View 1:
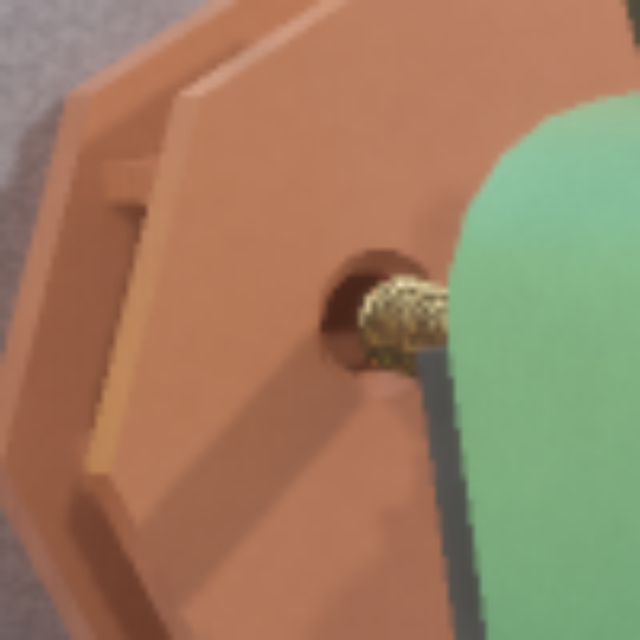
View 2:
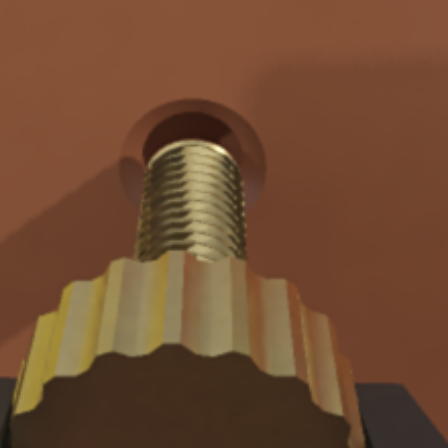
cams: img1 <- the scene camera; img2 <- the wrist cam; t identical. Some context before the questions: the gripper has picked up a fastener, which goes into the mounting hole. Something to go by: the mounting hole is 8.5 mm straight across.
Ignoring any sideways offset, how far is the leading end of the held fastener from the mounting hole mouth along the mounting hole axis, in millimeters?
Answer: 3 mm
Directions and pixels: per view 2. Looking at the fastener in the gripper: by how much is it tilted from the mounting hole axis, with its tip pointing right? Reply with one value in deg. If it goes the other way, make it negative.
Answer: 1
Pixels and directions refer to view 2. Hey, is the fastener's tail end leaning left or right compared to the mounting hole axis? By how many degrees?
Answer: left, 1°
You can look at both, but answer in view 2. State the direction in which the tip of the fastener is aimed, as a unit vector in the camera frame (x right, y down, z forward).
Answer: [0.08, -0.39, 0.92]
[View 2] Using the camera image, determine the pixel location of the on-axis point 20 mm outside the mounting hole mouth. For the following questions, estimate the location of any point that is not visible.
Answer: (193, 296)
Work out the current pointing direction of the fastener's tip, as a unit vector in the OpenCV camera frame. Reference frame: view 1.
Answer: [-0.73, -0.16, 0.67]
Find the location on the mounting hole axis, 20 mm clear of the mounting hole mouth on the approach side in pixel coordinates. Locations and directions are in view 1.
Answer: (521, 333)
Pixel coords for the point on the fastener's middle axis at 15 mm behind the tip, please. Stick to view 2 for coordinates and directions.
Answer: (188, 301)
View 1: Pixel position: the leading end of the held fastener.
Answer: (397, 323)
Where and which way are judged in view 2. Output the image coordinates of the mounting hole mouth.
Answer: (192, 168)
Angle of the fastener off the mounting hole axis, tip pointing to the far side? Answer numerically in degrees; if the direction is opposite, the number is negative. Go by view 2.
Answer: -7
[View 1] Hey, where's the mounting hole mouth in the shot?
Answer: (379, 323)
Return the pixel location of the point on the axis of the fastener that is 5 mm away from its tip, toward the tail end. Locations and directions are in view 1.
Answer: (432, 334)
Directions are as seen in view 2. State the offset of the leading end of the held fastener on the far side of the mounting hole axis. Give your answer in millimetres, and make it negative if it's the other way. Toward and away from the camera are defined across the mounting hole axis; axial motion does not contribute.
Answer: 0
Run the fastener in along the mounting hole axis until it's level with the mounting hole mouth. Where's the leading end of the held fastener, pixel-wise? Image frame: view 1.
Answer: (379, 322)
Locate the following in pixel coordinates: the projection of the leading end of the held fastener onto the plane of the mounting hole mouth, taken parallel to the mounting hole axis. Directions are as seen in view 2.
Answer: (192, 167)
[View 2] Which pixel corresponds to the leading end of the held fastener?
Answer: (192, 180)
